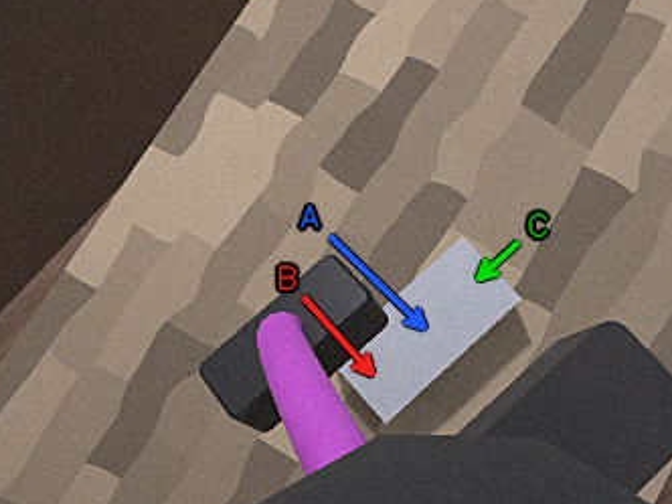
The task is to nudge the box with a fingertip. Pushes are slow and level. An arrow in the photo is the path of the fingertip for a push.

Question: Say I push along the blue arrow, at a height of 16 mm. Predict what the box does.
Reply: It slides along with almost no turn.
